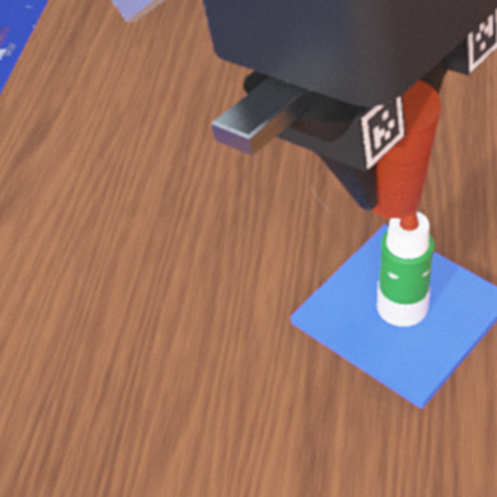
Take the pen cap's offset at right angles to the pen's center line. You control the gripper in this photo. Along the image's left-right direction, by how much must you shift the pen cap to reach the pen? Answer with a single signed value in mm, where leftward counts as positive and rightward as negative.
-5.5 mm
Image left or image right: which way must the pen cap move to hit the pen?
Image right
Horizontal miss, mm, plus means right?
-5.5 mm
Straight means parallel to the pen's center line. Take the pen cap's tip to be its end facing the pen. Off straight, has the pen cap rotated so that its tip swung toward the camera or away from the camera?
Away from the camera
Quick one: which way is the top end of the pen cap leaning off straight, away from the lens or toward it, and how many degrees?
Toward the lens, 12°
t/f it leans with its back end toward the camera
true
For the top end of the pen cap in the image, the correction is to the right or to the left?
left
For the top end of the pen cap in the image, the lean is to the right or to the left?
right
